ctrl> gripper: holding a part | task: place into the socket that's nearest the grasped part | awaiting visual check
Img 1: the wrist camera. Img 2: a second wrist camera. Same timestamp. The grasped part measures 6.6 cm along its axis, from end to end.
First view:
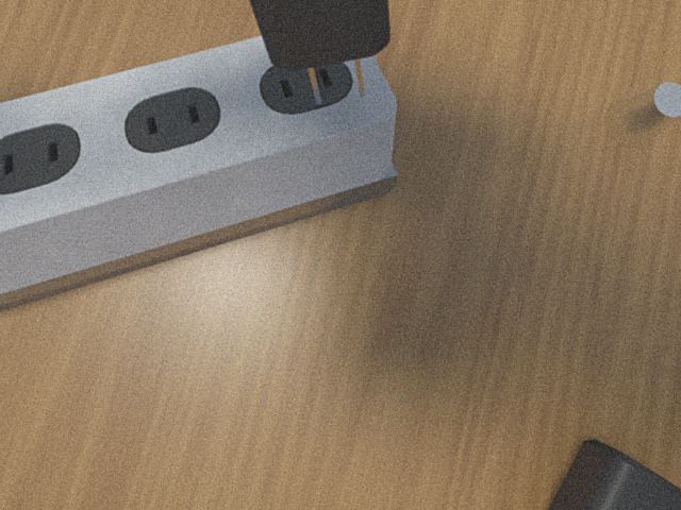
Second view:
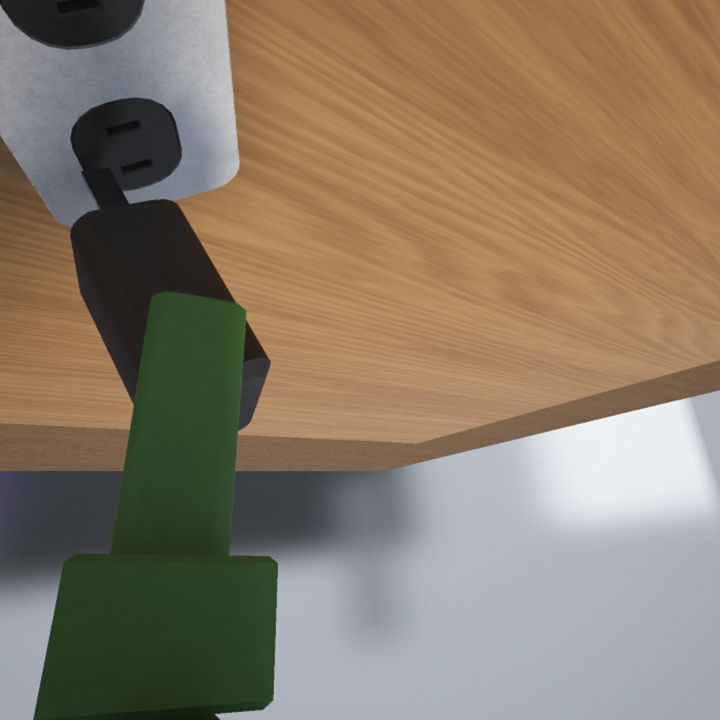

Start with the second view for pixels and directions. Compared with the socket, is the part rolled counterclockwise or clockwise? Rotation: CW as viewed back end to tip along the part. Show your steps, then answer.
Across its tip, its midline runs from (83, 193) to (110, 189)
Matched to the socket, that would run from (84, 196) to (110, 187)
So it's rolled about 14° clockwise
So: Clockwise
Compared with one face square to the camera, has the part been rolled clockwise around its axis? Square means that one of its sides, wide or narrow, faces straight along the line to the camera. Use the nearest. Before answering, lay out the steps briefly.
Across its tip, its midline runs from (83, 193) to (110, 189)
Square to the camera, that would run from (84, 196) to (109, 186)
So it's rolled about 16° clockwise
So: Yes
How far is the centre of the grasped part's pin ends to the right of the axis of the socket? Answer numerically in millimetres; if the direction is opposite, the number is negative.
-10.8
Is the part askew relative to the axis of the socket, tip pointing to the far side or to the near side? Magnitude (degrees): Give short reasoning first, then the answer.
If it were straight, the part would be seen about 52° from end-on
It's seen about 46° from end-on
Its back end leans 52 - 46 = 6° to the near side, so its tip points to the far side
So: 6° to the far side
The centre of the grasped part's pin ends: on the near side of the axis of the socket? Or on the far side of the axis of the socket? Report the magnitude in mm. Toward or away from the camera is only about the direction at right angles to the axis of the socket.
7.9 mm to the far side
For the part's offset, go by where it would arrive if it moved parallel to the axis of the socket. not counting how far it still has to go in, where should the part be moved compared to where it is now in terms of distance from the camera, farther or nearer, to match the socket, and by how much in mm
nearer, 7.9 mm
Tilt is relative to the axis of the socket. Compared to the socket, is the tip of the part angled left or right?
Left.
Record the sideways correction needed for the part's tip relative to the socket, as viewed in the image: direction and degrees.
Right, 5°
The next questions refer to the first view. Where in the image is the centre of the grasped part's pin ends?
(340, 94)
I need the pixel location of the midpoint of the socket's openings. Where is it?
(305, 82)
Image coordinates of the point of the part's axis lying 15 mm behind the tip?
(331, 49)
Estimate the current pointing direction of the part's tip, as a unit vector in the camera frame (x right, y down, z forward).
[0.16, 0.46, 0.87]
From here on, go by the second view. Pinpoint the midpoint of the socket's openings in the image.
(130, 148)
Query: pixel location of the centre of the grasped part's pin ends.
(97, 191)
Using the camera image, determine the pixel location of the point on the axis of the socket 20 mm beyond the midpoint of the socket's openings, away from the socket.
(160, 217)
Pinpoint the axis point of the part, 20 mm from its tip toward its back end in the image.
(129, 253)
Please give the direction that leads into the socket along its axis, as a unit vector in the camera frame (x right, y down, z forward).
[-0.44, -0.87, 0.24]
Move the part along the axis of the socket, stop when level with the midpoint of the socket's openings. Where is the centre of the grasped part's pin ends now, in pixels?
(93, 183)
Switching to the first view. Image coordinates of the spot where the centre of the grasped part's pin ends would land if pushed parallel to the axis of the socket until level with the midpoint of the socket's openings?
(340, 100)
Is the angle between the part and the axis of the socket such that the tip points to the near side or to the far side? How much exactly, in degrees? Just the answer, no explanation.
3° to the near side
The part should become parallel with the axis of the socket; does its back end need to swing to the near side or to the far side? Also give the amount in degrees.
3° to the near side
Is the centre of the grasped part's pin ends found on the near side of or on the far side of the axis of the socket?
Near side
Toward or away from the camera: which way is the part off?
Toward the camera
